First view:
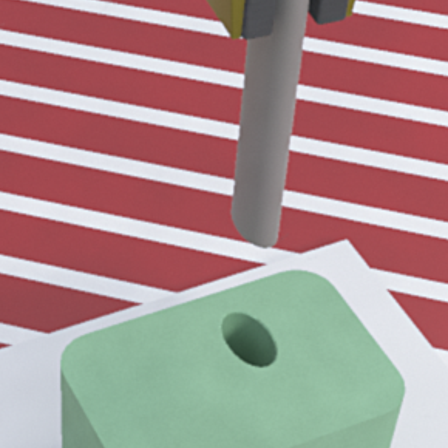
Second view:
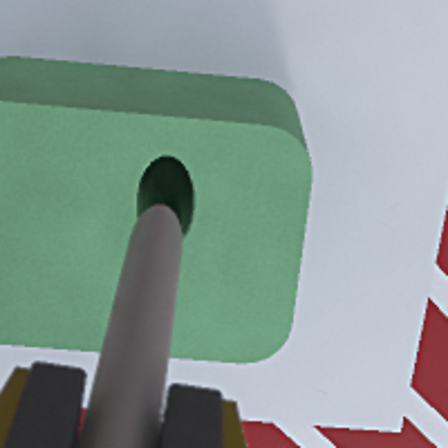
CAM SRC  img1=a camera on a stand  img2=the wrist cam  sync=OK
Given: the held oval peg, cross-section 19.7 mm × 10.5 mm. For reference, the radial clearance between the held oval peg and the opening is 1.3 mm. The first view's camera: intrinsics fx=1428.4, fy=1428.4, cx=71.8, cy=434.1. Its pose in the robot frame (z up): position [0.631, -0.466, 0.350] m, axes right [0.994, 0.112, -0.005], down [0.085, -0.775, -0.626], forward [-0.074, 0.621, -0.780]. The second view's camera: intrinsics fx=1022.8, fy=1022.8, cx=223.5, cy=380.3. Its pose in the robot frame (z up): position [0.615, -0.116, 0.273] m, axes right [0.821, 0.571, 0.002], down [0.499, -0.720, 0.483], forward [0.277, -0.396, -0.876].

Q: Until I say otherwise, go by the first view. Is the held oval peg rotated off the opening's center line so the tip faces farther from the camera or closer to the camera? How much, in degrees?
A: 0.4 degrees farther

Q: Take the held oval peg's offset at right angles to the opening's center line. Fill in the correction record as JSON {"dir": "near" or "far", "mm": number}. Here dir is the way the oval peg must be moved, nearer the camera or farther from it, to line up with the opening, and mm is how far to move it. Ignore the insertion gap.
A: {"dir": "near", "mm": 3.4}
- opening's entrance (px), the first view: (248, 338)
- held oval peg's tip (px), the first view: (254, 225)
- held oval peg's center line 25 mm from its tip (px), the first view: (262, 151)
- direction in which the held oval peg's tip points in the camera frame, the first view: [0.02, 0.62, 0.78]
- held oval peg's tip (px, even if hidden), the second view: (154, 252)
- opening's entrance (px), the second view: (164, 204)
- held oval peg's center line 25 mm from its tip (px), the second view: (144, 306)
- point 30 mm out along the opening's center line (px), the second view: (157, 253)
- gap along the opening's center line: 40.1 mm
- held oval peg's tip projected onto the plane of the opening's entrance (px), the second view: (164, 186)
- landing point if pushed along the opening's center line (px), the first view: (240, 328)
